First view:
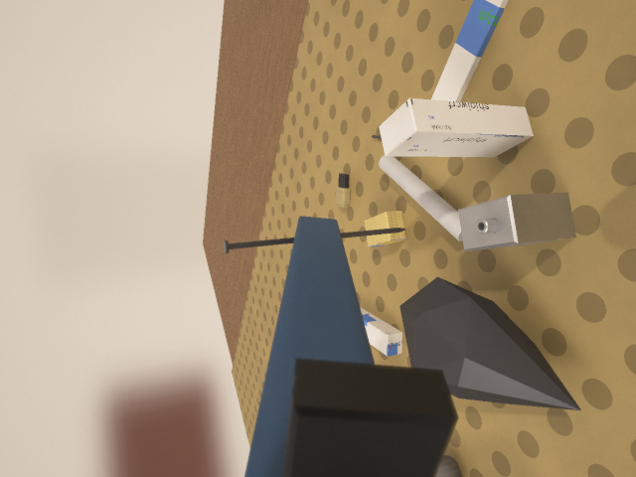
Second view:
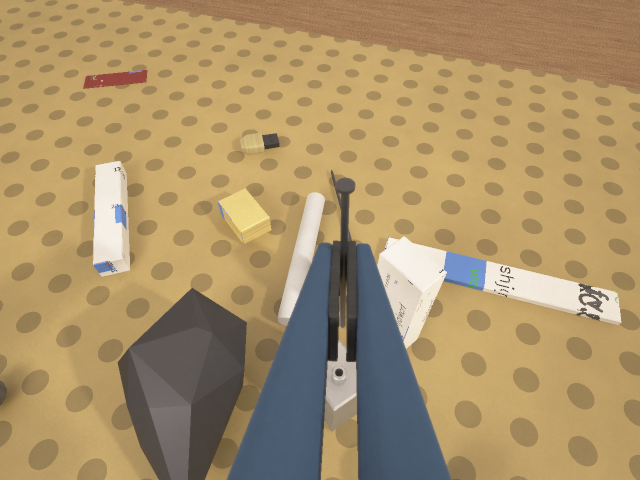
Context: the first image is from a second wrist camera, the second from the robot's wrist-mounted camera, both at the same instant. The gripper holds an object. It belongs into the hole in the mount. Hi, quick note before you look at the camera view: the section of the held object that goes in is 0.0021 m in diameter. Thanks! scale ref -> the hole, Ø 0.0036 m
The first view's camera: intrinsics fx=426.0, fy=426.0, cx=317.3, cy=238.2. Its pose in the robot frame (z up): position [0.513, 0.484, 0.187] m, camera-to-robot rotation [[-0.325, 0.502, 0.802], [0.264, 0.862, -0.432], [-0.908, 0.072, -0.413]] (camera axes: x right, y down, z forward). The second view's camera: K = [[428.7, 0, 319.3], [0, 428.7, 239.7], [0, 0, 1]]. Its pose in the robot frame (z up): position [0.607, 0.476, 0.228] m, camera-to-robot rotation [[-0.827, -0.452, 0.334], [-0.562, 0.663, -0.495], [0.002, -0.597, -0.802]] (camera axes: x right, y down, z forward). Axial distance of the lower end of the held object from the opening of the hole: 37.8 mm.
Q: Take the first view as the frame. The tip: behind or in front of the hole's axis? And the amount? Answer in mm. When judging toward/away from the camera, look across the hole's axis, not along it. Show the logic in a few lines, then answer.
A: The first view: tip at x=405, y=229, hole at x=481, y=226
The second view: tip at x=342, y=328, hole at x=339, y=372
Let g be the gap along the axis, d the offset away from the first view's camera, and s the offset downward in the first view
s ≈ -1.2 mm
In the first view it looks 28.4 mm out along the axis: 0.7 g + 0.71 d = 28.4
In the second view it looks -0.5 mm across the axis (right is positive): -0.57 d - 0.82 s = -0.5
Solving: g = 37.9 mm, d = 2.6 mm
Answer: behind, 2.6 mm

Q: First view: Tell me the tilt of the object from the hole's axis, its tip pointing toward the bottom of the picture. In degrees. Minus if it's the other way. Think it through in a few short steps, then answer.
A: Tip at x=405, y=229
50 mm back along its center line: x=288, y=240
If it were straight, that would be at x=289, y=238
The difference has a component of 2.6 px toward the bottom of the picture
At about 2.8 px/mm, that's 2.6 / 2.8 = 0.9 mm
Its back end leans asin(0.9 / 50) = 1° that way, so its tip points toward the top of the picture
Answer: -1

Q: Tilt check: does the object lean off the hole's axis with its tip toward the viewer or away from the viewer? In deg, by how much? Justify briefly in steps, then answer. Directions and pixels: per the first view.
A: Tip at x=405, y=229
50 mm back along its center line: x=288, y=240
If it were straight, that would be at x=289, y=238
The difference has a component of 1.9 px away from the viewer
At about 0.99 px/mm, that's 1.9 / 0.99 = 1.9 mm
Its back end leans asin(1.9 / 50) = 2° that way, so its tip points toward the viewer
Answer: toward, 2°
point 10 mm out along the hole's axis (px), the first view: x=463, y=227
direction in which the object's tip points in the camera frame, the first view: [0.92, -0.09, 0.38]
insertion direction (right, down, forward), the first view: [0.91, -0.07, 0.41]
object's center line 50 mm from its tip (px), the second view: x=344, y=244
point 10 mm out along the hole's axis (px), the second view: x=340, y=364
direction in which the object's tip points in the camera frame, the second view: [0.03, 0.62, 0.79]
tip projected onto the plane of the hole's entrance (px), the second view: x=338, y=365
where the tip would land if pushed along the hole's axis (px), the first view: x=476, y=223
